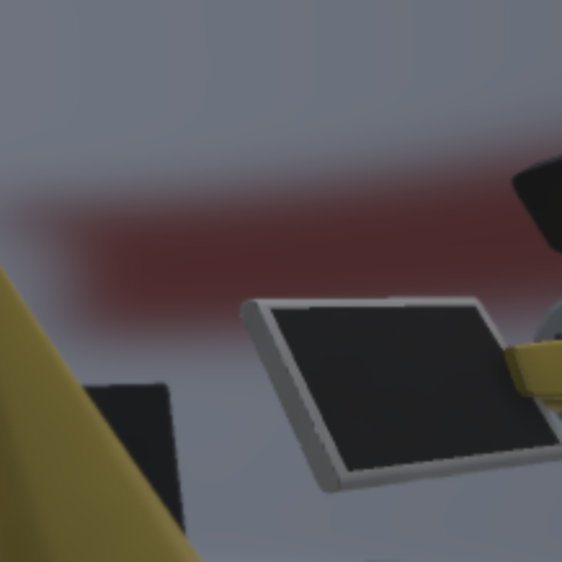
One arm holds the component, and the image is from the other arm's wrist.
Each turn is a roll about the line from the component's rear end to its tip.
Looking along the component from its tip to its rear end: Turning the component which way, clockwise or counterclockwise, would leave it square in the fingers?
clockwise
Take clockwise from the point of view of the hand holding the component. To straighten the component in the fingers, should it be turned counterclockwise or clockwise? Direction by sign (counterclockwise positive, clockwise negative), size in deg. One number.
13
